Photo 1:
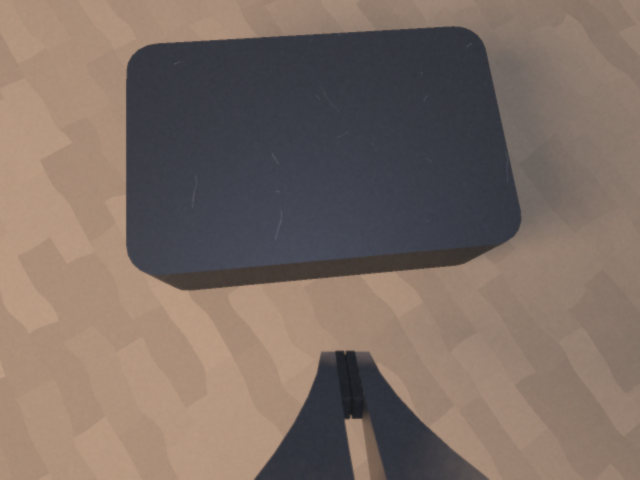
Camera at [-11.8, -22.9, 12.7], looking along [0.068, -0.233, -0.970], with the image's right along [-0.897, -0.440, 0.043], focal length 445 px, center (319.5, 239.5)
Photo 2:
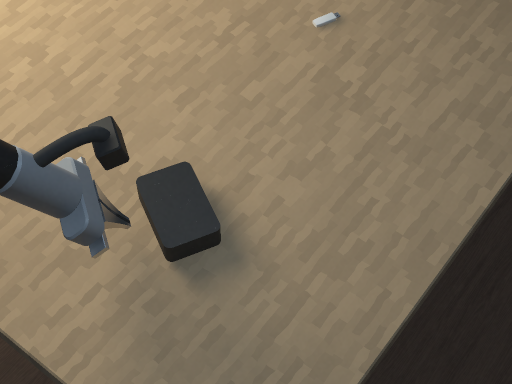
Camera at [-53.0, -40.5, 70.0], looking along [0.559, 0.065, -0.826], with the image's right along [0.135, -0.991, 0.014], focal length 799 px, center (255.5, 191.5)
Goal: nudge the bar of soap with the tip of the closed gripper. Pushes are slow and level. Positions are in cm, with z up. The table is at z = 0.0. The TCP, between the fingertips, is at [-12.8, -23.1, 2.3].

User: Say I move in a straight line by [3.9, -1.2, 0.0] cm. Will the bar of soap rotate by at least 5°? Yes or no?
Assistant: Yes
